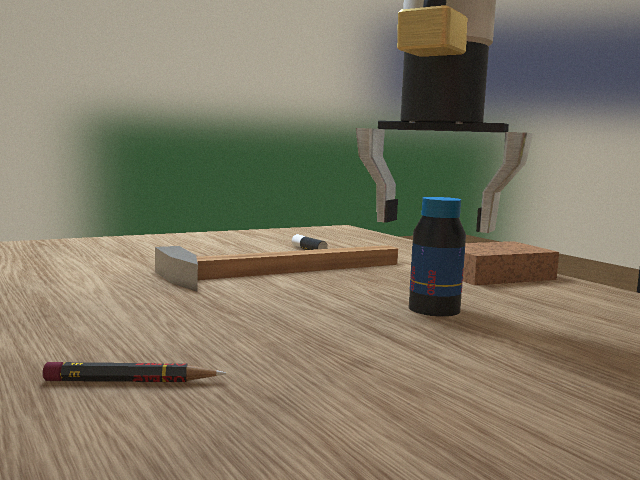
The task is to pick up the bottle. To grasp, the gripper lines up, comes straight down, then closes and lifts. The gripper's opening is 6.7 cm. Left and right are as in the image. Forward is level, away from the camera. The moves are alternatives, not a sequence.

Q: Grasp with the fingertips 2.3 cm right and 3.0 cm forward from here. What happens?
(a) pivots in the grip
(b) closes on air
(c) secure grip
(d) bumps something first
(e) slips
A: b

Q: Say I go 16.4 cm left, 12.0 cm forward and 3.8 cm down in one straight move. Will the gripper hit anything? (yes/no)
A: yes

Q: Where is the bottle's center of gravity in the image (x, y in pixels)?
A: [437, 260]

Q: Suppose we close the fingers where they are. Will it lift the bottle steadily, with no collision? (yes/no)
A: yes

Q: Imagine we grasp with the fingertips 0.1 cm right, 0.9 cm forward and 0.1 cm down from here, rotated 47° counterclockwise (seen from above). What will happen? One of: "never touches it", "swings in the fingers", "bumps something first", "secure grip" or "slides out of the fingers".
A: secure grip

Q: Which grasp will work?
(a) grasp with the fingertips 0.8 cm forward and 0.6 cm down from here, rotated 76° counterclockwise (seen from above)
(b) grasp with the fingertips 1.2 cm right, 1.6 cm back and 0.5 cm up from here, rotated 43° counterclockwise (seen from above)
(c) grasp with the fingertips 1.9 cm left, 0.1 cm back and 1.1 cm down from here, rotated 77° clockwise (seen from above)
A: (a)

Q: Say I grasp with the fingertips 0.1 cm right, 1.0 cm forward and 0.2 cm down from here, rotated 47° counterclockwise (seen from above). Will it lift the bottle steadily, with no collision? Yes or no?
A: Yes

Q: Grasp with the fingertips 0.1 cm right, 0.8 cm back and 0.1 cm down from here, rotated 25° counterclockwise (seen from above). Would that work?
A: Yes.

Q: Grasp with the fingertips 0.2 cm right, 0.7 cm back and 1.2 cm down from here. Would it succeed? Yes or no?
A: Yes
